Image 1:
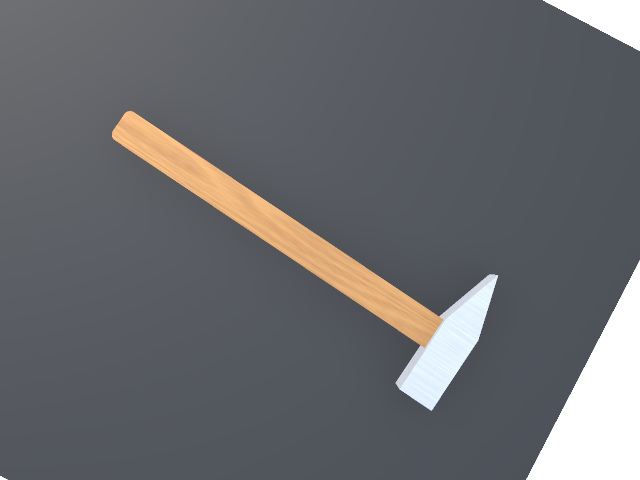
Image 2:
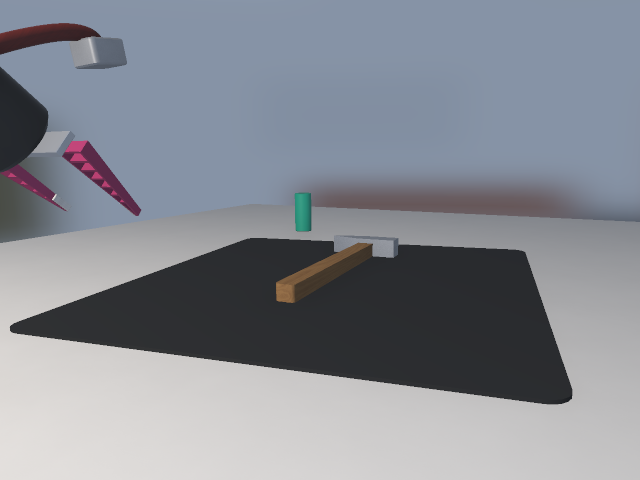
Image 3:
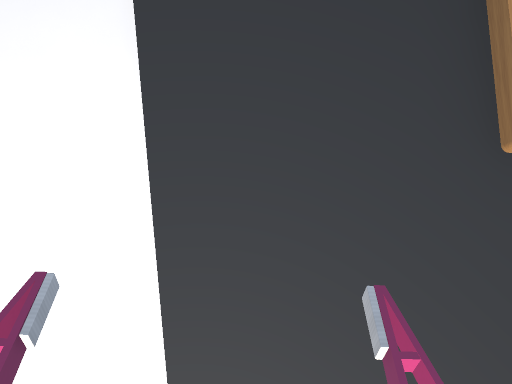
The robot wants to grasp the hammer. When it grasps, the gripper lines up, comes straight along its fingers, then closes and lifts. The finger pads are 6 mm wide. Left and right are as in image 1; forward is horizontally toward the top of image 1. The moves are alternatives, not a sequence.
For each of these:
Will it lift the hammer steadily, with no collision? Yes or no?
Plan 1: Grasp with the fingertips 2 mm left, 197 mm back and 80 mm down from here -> No
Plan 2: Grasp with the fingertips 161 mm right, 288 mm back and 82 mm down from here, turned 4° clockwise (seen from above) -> Yes
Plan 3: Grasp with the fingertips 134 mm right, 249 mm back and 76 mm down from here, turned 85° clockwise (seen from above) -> No
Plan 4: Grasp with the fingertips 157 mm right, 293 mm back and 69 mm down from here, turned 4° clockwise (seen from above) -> No
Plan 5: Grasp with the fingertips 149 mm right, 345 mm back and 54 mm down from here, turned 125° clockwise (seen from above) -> No
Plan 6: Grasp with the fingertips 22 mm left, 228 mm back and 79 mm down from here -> No
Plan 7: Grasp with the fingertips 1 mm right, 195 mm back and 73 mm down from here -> No
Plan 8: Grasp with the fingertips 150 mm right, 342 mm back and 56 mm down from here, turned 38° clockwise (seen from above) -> No
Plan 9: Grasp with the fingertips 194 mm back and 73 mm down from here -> No
